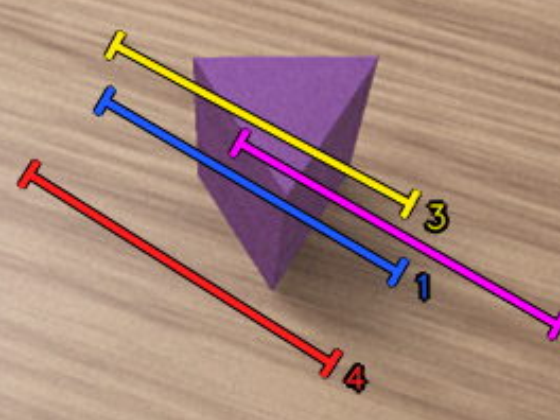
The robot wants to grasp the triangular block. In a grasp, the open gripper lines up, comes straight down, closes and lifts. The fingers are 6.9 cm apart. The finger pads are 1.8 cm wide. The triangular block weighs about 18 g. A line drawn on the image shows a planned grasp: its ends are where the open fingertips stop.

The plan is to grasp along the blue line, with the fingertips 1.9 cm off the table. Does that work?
Yes
